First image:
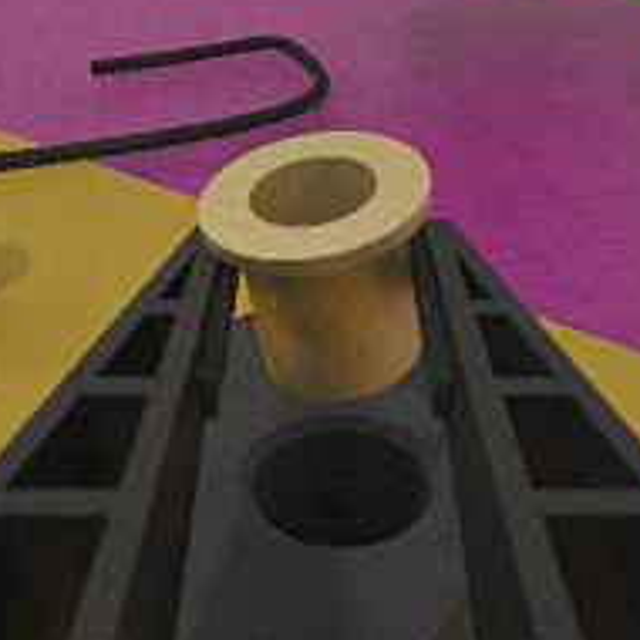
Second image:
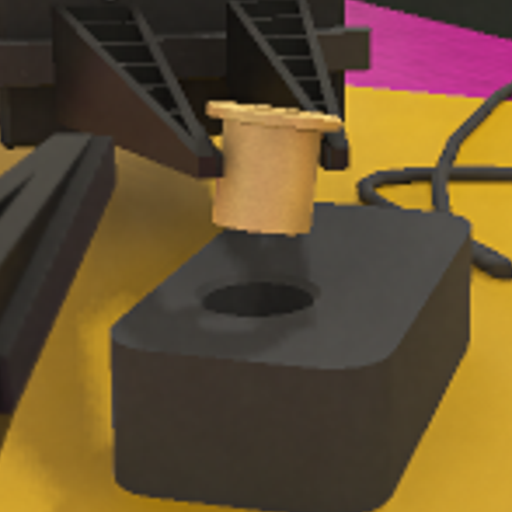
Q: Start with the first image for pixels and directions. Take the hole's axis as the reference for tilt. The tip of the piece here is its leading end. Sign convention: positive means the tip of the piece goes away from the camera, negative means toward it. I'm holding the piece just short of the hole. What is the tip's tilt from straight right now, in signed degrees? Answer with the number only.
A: 8
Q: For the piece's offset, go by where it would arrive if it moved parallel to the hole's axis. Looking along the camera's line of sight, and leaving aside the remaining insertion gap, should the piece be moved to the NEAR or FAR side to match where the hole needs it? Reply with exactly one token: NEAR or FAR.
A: NEAR
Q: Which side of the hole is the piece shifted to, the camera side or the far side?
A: The far side, 4.7 mm.
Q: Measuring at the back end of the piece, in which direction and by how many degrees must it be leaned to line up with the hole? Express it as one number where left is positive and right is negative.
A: -9°
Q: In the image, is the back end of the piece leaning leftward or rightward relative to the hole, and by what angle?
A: Leftward, 9°
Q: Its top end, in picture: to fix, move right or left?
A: right
